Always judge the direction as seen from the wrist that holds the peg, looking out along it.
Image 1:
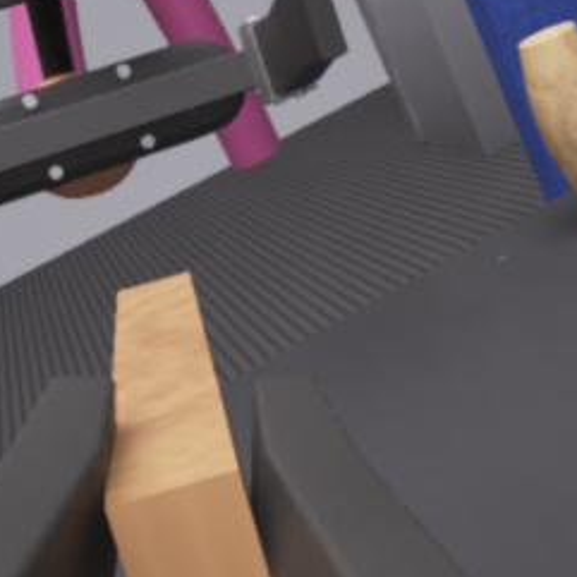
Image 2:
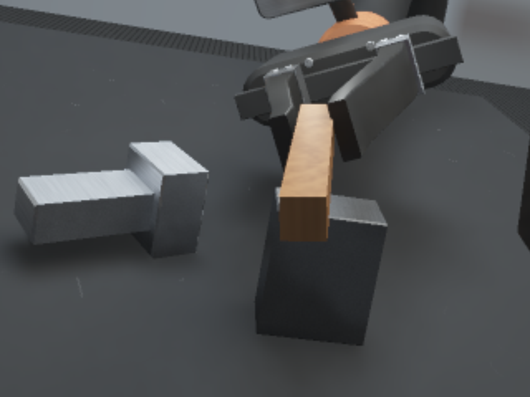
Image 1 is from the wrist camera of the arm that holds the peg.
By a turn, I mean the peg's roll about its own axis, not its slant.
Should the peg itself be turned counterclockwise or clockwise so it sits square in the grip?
clockwise
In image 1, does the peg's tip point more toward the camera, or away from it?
away
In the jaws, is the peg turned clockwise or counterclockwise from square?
counterclockwise
